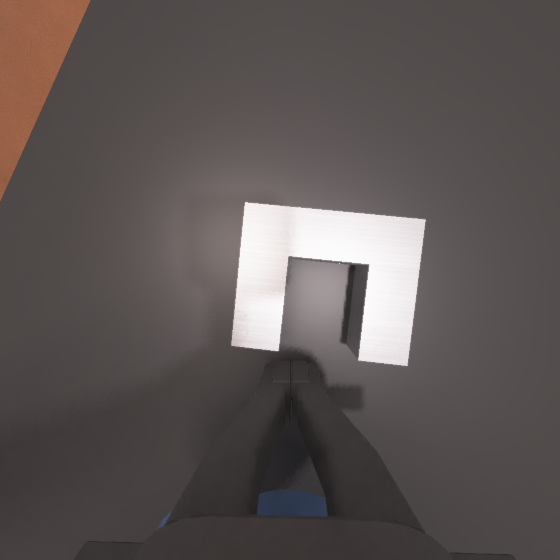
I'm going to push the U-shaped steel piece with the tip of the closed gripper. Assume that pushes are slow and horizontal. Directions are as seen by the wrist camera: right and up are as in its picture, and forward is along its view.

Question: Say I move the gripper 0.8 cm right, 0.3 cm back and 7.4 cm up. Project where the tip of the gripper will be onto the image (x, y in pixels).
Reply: [309, 220]

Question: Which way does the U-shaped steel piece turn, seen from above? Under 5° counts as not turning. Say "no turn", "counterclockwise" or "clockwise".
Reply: clockwise

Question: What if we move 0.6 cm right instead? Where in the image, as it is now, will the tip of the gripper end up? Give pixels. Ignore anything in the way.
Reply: [303, 379]

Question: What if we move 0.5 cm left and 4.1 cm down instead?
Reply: [279, 466]
